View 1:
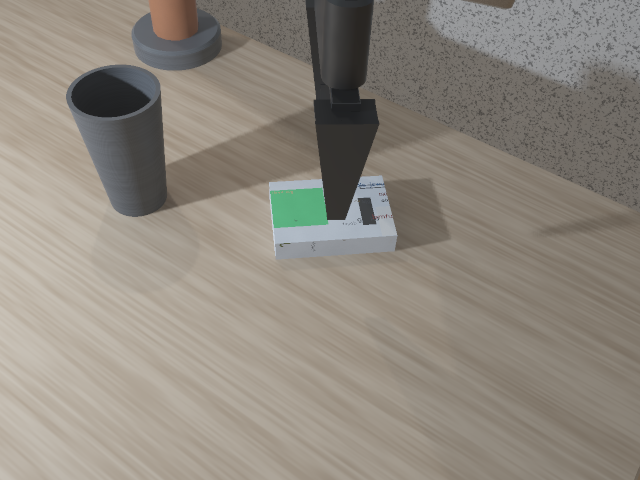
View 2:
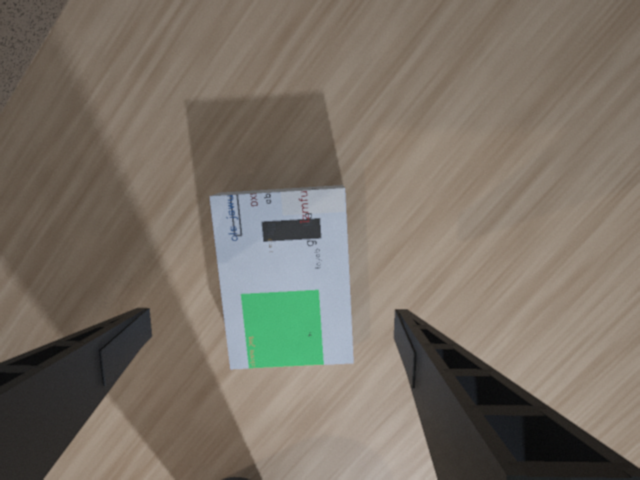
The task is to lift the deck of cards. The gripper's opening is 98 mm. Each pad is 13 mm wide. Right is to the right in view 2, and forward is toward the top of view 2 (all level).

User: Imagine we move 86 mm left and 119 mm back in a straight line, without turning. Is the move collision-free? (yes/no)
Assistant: no
